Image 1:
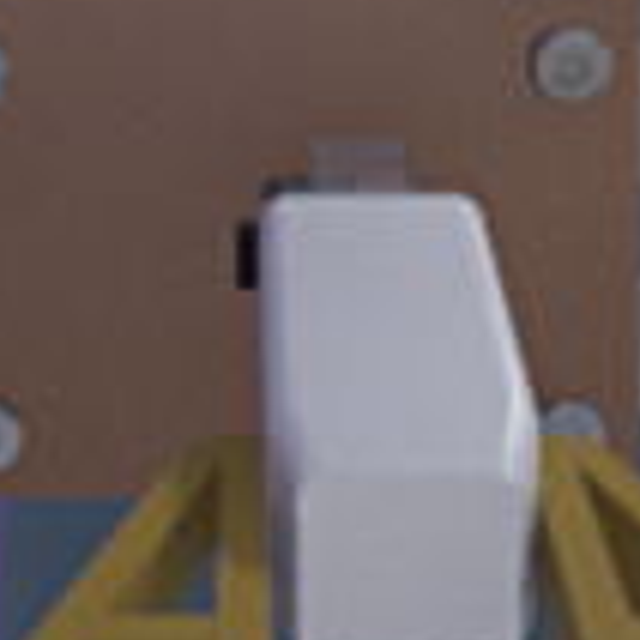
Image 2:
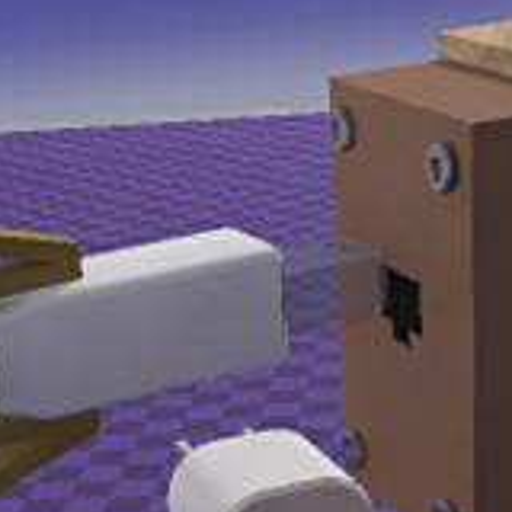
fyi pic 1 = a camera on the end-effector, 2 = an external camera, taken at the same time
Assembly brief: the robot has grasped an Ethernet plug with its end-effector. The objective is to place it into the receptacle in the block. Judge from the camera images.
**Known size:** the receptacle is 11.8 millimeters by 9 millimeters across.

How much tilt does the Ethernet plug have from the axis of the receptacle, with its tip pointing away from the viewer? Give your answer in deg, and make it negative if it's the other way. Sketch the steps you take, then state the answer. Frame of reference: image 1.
Tip at (357, 212)
50 mm back along its center line: (406, 555)
If it were straight, that would be at (405, 457)
The difference has a component of 99.9 px away from the viewer
At about 18.27 px/mm, that's 99.9 / 18.27 = 5.5 mm
Its tail end leans asin(5.5 / 50) = 6° that way, so its tip points toward the viewer
=> -6
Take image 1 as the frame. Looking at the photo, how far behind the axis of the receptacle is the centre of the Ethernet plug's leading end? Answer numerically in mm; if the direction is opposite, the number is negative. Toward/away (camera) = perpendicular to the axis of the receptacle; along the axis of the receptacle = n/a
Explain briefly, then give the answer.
Image 1: tip at (357, 212), receptacle at (311, 254)
Image 2: tip at (363, 270), receptacle at (400, 299)
Let g be the gap along the axis, d the offset away from image 1's camera, and s the offset to the right in image 1
s ≈ 3.8 mm
In image 1 it looks -2.6 mm out along the axis: 0.27 g + 0.96 d - 0.04 s = -2.6
In image 2 it looks 3.9 mm out along the axis: 0.91 g - 0.4 d - 0.07 s = 3.9
Solving: g = 3.1 mm, d = -3.4 mm
=> -3.4
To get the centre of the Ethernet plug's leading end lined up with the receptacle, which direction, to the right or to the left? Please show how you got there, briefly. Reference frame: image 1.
Tip at (357, 212), receptacle at (311, 254)
Gap along the axis ≈ 3.1 mm
Pushed straight in, it lands at (355, 202)
Its miss has a component of 51.3 px to the right
Scale that way ≈ 13.6 px/mm
Offset = 51.3 / 13.6 = 3.8 mm
=> left
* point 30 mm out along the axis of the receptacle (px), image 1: (326, 385)
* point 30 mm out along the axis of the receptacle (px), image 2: (174, 343)
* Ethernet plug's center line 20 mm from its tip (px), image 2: (222, 302)
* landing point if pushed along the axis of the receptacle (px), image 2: (386, 266)
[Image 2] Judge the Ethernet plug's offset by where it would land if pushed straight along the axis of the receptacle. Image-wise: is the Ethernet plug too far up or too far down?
Too far up
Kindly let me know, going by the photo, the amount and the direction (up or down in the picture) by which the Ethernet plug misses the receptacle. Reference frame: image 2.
Up, 4.3 mm
